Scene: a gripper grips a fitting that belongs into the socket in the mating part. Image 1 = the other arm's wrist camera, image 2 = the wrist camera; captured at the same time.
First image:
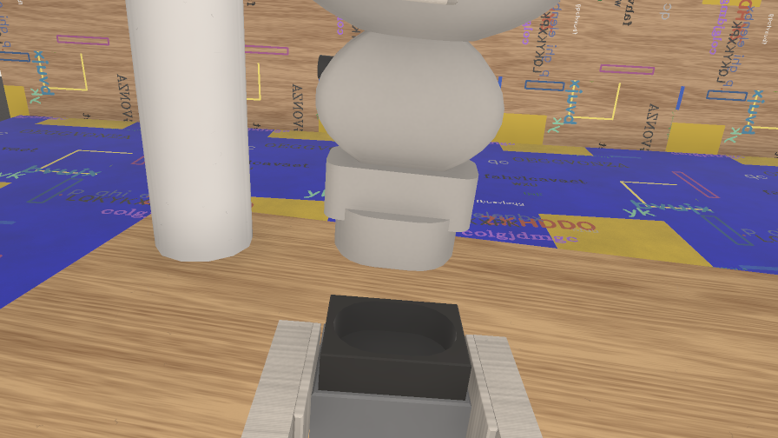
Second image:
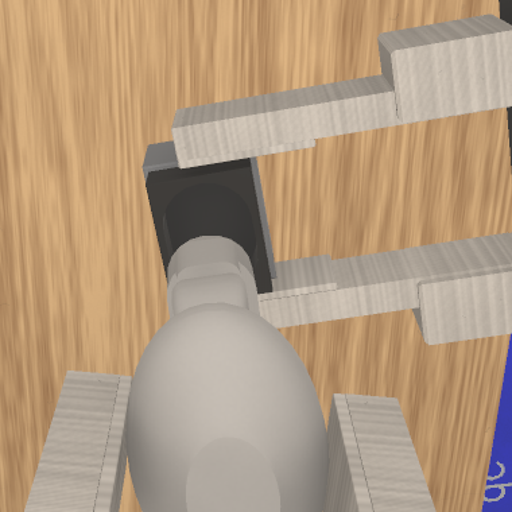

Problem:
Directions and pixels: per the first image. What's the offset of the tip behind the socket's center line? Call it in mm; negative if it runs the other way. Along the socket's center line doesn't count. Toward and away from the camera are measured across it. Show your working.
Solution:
The first image: tip at [393, 248], socket at [395, 326]
The second image: tip at [212, 288], socket at [210, 240]
Let g be the gap along the axis, d the offset away from the first image's camera, and s the offset to the right in the first image
s ≈ -2.8 mm
In the first image it looks 19.0 mm out along the axis: 0.83 g + 0.56 d + 0.01 s = 19.0
In the second image it looks 0.6 mm across the axis (right is positive): -0.99 d - 0.13 s = 0.6
Solving: g = 23.1 mm, d = -0.2 mm
So: -0.2

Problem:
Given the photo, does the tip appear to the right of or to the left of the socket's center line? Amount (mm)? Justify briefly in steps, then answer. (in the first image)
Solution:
Tip at [393, 248], socket at [395, 326]
Gap along the axis ≈ 23.1 mm
Pushed straight in, it lands at [384, 325]
Its miss has a component of 10.6 px to the left
Scale that way ≈ 3.74 px/mm
Offset = 10.6 / 3.74 = 2.8 mm
So: Left, 2.8 mm

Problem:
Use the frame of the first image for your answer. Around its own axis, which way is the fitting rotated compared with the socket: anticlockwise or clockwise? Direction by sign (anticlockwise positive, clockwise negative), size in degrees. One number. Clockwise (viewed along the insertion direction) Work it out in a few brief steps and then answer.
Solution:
Across its tip, its midline runs from [338, 242] to [448, 254]
Matched to the socket, that would run from [337, 243] to [448, 252]
So it's rolled about 3° clockwise
So: -3

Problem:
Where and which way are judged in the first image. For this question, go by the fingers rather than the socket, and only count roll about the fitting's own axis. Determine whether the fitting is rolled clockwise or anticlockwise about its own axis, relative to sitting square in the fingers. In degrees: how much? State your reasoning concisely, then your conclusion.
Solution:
Across its tip, its midline runs from [338, 242] to [448, 254]
Square in the fingers, that would run from [341, 237] to [447, 260]
So it's rolled about 13° anticlockwise
So: Anticlockwise, 13°

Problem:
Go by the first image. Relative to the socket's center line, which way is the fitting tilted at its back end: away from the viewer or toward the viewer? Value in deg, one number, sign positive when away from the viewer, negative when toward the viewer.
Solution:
-3
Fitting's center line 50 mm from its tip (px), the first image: [416, 41]
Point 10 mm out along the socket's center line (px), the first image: [399, 294]
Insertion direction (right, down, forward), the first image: [-0.09, 0.92, 0.39]
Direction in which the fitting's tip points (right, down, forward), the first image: [-0.09, 0.89, 0.44]
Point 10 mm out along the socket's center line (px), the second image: [210, 255]
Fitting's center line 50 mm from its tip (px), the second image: [223, 405]
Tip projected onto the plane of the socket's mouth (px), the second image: [212, 249]
